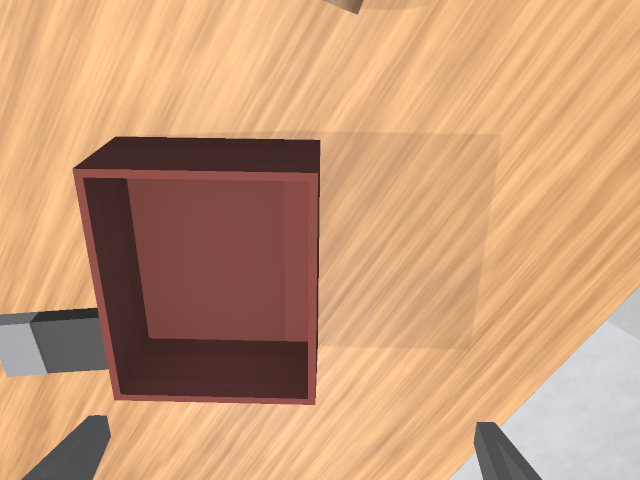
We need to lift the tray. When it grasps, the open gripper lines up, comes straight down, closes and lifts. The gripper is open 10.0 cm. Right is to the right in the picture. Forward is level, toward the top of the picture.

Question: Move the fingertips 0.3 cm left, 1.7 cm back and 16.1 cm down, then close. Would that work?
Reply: Yes

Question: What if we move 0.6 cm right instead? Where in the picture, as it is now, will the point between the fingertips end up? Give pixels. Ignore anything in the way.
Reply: [312, 429]

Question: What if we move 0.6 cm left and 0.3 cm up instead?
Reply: [268, 437]

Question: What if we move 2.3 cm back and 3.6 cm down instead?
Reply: [299, 404]
